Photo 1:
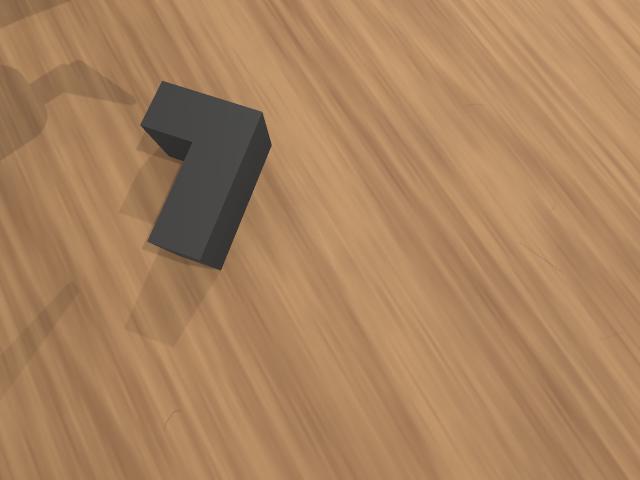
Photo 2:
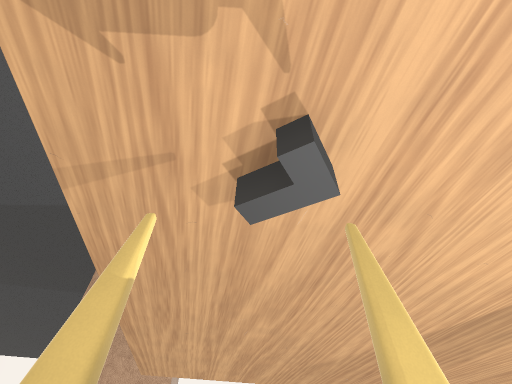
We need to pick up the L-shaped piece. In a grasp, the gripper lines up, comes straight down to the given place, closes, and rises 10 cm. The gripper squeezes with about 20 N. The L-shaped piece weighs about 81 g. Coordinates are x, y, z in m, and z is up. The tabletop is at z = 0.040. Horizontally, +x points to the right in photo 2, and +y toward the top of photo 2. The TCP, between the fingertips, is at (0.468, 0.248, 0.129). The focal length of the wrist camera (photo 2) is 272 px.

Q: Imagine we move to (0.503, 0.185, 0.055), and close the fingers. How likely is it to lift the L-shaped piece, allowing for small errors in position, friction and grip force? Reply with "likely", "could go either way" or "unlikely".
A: unlikely

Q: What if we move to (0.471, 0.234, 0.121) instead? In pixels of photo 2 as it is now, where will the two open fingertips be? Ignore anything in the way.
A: (172, 221) and (342, 230)

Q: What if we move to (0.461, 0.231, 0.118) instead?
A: (156, 219) and (321, 227)
